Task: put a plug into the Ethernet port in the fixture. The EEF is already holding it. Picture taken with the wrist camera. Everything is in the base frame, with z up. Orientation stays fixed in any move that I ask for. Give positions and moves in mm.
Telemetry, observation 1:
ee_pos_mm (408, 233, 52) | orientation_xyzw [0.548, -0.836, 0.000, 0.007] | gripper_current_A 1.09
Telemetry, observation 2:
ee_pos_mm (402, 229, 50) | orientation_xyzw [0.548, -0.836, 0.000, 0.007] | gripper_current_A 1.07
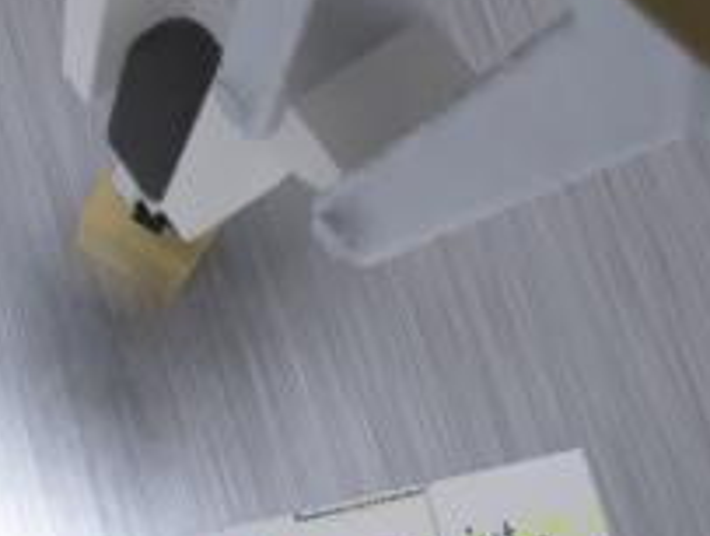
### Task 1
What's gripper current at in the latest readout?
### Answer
1.07 A
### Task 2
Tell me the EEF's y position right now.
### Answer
229 mm
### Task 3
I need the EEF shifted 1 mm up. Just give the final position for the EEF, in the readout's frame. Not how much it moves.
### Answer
(402, 229, 51)
